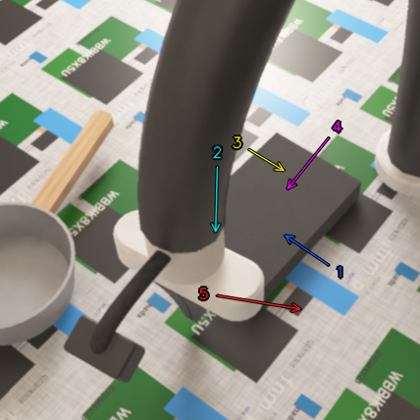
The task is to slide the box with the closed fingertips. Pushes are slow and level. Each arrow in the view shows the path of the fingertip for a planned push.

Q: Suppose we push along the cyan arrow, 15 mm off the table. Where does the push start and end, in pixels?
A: From (217, 166) to (215, 231)

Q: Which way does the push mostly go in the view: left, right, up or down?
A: down

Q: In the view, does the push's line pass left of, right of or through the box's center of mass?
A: Left of it

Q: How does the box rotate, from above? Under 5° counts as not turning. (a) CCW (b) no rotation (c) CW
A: a
